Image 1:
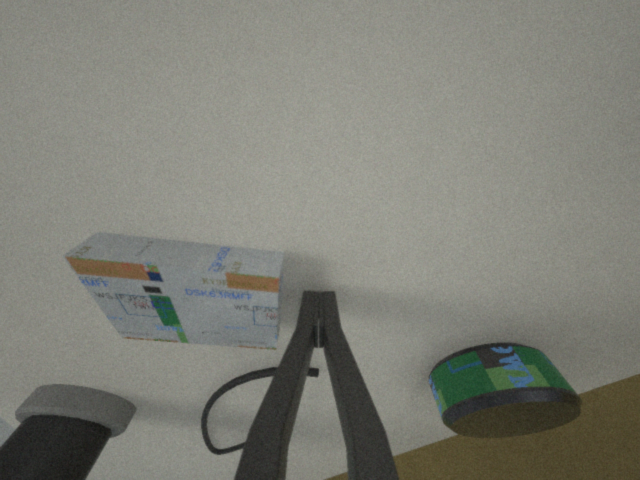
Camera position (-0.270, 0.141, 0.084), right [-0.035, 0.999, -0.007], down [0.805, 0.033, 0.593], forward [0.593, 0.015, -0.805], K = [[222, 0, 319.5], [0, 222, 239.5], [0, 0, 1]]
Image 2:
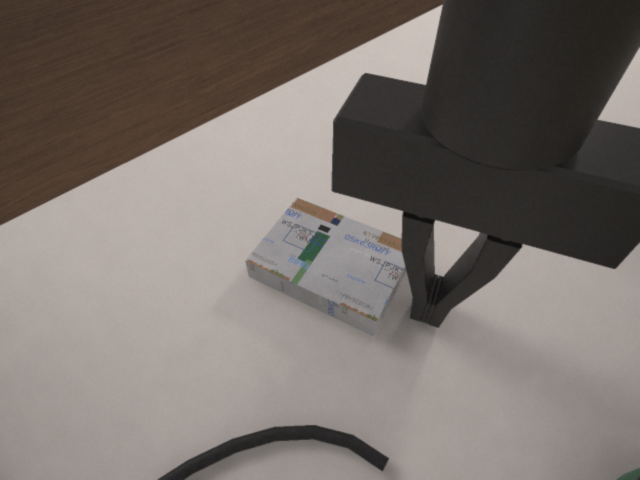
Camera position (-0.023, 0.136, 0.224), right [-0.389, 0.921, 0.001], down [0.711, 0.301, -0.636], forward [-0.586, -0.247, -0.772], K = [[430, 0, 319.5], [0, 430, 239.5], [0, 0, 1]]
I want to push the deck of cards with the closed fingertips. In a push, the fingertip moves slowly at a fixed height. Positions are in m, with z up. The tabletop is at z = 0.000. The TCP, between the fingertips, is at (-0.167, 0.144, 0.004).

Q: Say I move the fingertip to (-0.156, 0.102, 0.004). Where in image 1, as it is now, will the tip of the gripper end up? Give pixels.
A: (247, 313)

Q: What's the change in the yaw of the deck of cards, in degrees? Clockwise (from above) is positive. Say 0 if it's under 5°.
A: 12

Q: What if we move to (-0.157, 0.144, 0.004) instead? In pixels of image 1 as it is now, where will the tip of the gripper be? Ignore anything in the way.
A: (318, 314)
